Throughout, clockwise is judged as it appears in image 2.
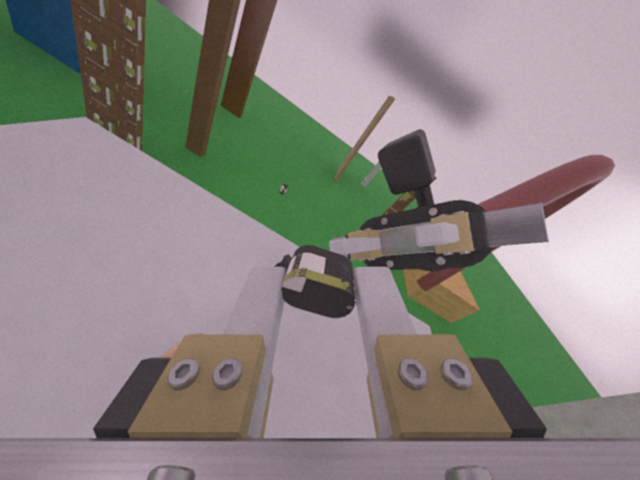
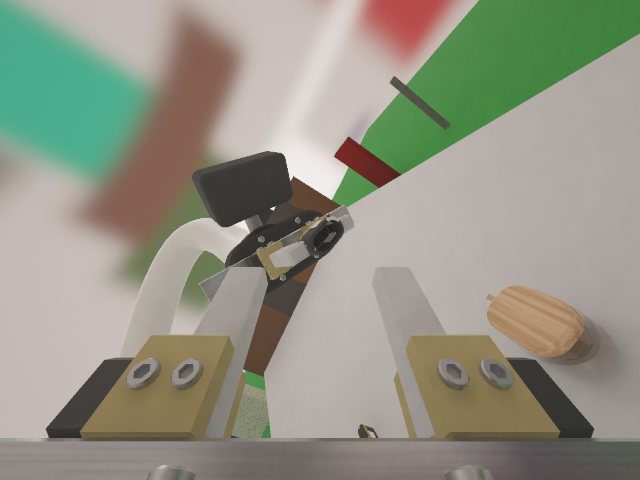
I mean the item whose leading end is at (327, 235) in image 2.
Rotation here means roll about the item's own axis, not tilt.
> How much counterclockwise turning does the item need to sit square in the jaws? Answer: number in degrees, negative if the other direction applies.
-18

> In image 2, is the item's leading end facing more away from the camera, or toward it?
Toward

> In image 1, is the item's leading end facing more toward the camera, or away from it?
Away

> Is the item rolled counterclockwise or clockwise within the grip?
Counterclockwise
